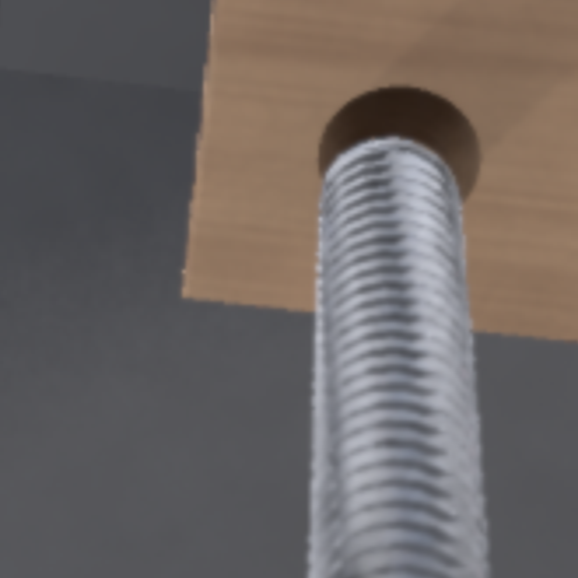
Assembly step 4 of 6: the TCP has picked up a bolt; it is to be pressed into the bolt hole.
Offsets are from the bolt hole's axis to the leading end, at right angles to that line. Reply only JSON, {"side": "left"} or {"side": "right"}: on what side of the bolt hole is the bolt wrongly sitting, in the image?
{"side": "left"}
